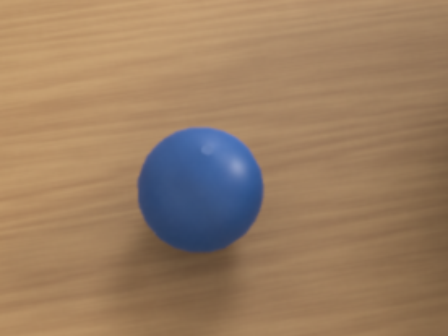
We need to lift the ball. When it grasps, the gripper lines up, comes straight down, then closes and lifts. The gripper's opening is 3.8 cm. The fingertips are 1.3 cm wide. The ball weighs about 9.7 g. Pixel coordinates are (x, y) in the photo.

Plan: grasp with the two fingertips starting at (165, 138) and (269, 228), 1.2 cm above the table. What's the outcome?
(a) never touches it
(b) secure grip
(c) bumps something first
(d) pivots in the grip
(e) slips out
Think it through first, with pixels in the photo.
Way in: clear.
The fingers overlap it by 1.9 cm from their tips.
Width at the pads: 3.0 cm
Once gripped, the pads press on it head-on.
Weight: about 9.7 g
Center of mass: (199, 190), 0.7 cm horizontally from the middle of where it's gripped
The pads can hold that.
Answer: b
